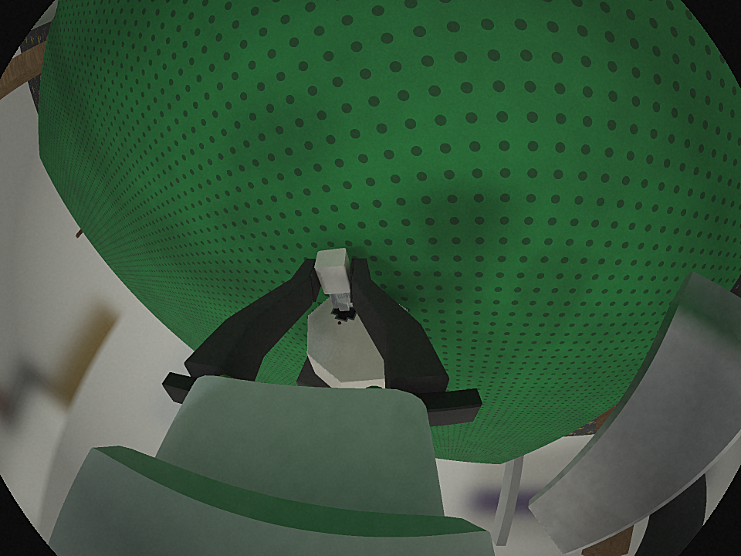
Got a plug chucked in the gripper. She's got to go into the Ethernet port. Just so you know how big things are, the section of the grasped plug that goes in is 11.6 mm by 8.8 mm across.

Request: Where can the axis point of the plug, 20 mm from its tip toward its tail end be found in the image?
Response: (336, 277)

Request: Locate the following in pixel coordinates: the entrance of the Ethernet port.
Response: (344, 310)

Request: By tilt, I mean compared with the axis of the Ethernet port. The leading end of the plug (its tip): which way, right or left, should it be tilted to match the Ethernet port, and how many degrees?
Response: Left, 10°

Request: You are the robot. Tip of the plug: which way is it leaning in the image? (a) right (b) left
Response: a

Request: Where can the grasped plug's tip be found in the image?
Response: (345, 303)

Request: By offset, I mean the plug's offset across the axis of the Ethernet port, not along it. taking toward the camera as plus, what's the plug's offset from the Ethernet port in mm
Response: -1.1 mm

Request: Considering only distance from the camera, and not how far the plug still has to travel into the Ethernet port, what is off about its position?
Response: It is too far from the camera

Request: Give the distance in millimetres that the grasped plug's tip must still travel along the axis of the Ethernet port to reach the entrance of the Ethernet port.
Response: 5.9 mm

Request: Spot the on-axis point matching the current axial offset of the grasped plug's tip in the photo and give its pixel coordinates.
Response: (344, 304)

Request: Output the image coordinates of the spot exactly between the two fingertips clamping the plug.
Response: (336, 271)

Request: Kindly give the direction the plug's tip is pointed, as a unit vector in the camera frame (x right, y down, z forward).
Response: [0.14, 0.70, 0.70]

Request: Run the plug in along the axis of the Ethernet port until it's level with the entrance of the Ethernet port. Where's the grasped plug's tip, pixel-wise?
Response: (345, 309)

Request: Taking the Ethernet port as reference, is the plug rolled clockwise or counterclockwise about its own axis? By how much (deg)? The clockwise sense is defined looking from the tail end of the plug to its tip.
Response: counterclockwise, 17 degrees

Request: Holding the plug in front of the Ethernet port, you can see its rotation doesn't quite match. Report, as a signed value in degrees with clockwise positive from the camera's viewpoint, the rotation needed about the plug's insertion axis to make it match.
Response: +17 degrees

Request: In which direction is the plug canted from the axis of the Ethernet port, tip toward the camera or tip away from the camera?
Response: toward

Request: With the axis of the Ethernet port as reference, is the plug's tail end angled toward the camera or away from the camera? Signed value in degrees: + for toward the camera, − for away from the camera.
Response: -5
